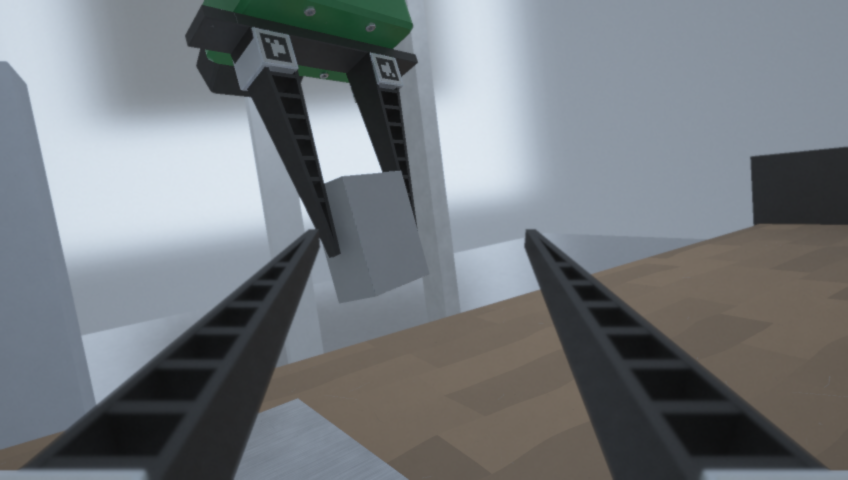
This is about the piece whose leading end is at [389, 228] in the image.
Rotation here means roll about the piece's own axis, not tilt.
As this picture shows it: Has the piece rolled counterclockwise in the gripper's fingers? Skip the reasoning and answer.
Yes

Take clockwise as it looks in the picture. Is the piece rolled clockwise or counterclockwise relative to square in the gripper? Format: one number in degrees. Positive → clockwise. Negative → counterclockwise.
-5

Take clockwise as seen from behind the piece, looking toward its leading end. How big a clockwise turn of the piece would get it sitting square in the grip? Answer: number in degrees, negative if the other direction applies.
-5
